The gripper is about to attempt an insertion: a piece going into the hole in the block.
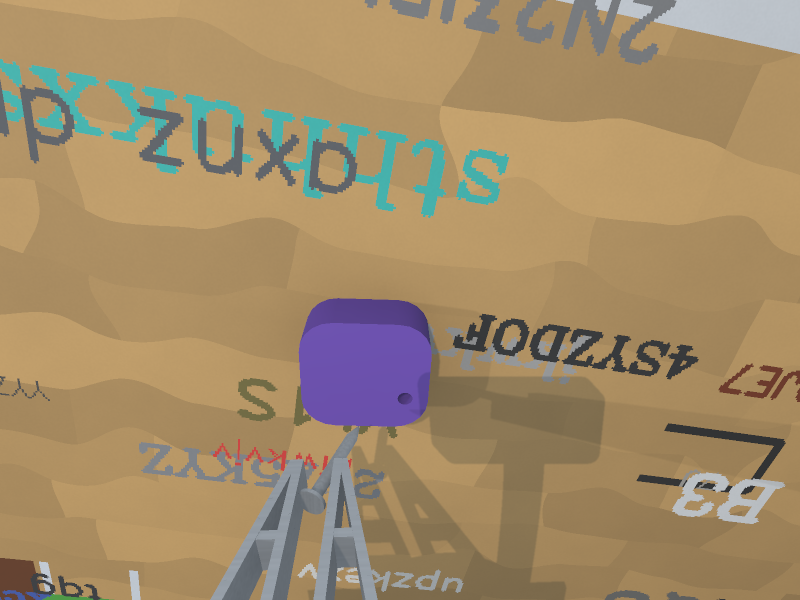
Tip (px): (358, 426)
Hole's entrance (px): (405, 398)
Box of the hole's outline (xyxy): [397, 392, 412, 404]
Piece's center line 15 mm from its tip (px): (336, 461)
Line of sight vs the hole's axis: 39 degrees
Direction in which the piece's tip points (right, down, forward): [0.34, -0.43, 0.84]
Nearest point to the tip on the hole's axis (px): (406, 422)
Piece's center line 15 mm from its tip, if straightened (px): (355, 463)
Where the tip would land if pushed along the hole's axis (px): (361, 402)
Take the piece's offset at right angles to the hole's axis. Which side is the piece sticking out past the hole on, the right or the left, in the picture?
left
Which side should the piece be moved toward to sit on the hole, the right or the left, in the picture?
right
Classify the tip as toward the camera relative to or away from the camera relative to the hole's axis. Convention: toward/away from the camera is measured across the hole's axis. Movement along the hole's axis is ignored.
Away
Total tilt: 21 degrees
